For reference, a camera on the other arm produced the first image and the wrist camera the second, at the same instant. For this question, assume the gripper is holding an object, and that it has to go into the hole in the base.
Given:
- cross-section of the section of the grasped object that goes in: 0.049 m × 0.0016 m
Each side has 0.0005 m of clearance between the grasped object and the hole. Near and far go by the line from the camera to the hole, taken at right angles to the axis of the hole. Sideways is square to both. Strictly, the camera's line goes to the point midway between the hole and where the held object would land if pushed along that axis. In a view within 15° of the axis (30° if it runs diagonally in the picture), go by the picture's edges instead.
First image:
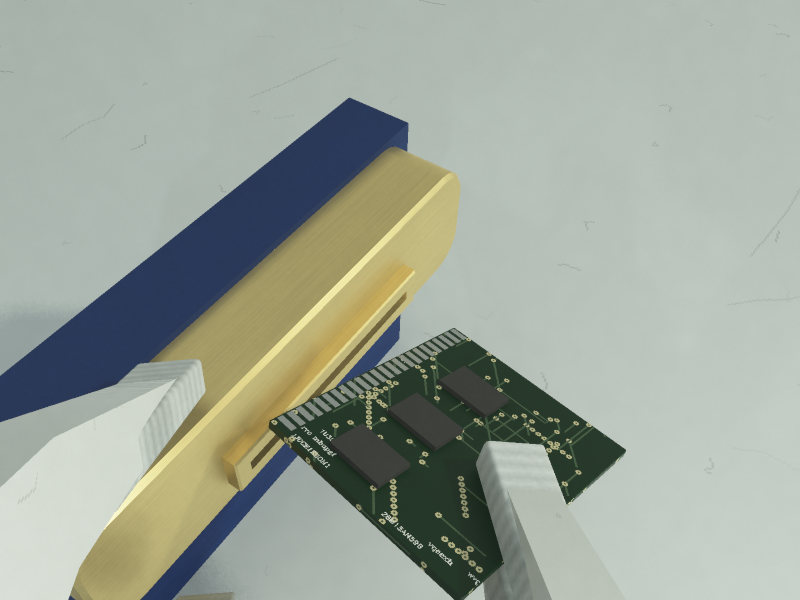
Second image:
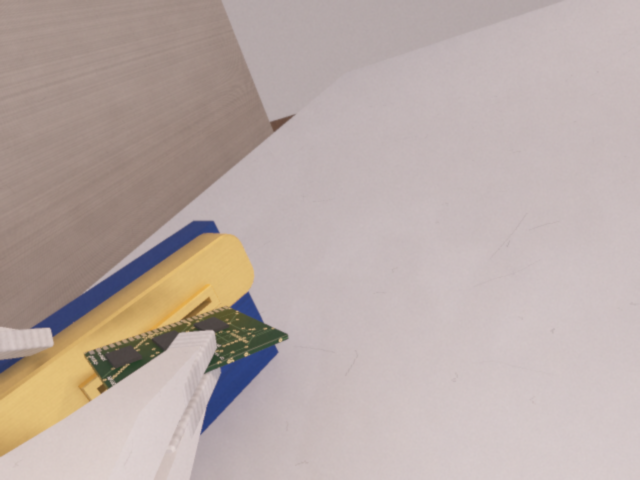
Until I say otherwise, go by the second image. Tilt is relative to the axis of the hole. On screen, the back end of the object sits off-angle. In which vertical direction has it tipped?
Down

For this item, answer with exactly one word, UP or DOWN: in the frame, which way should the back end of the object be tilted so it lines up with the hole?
UP

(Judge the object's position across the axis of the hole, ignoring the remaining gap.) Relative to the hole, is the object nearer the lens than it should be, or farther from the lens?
Nearer

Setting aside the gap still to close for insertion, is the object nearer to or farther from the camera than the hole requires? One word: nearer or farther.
nearer

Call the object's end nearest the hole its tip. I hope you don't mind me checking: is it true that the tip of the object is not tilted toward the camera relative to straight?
Yes

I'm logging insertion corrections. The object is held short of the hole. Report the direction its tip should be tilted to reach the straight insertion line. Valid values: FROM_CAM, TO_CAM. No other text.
TO_CAM

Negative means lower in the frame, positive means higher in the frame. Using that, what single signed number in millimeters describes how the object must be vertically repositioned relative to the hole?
-4.0 mm

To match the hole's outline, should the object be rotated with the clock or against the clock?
against

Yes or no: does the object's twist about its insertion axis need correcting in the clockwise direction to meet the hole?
No
